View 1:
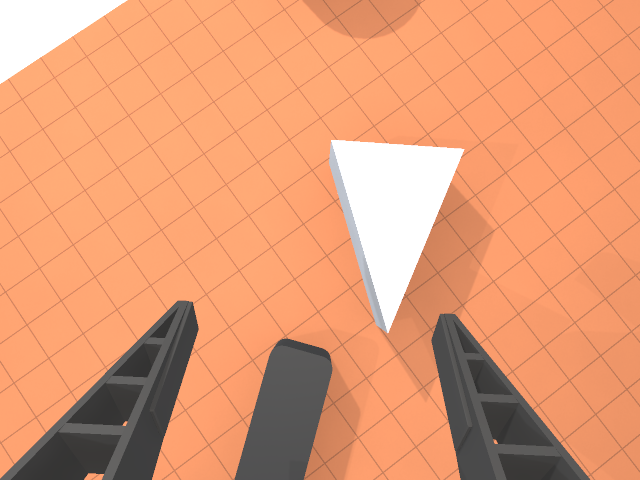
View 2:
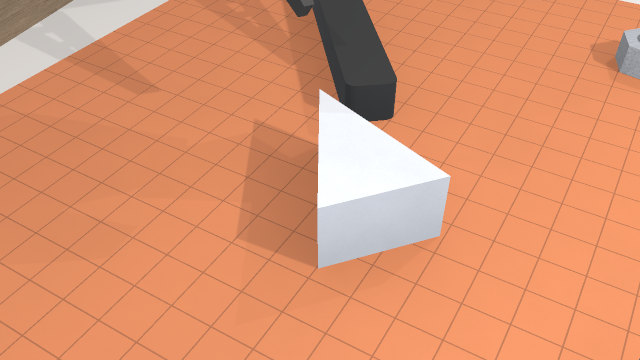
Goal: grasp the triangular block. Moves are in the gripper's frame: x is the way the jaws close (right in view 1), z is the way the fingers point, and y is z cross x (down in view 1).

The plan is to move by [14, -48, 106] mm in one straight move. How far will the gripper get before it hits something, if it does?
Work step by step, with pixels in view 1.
Path of the gripper's tip: [315, 321] to [363, 43]
Height above the table: 75 mm to 34 mm
Nothing is in the way.
Answer: All the way
